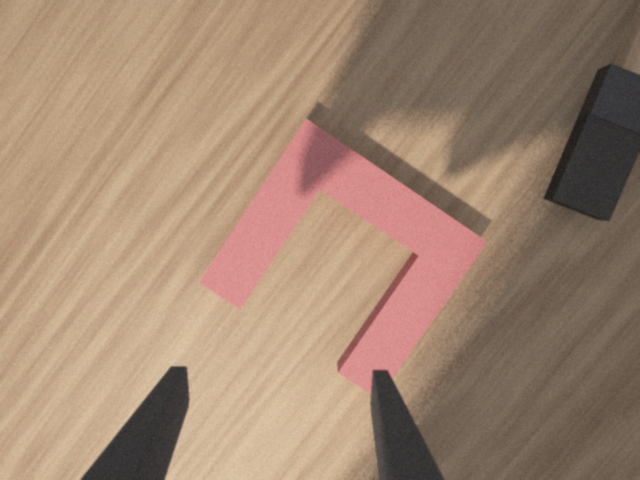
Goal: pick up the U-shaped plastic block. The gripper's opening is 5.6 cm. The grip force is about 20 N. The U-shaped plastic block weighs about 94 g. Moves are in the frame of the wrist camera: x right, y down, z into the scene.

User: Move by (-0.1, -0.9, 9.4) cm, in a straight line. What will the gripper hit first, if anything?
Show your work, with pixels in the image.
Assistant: Path of the gripper's tip: (280, 385) to (293, 313)
Height above the table: 12.2 cm to 2.7 cm
Nothing is in the way.
Answer: Nothing

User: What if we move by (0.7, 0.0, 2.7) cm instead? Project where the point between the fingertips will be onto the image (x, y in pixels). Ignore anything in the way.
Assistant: (305, 364)

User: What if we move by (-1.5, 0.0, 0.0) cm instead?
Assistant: (231, 385)

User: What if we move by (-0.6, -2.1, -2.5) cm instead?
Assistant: (250, 330)
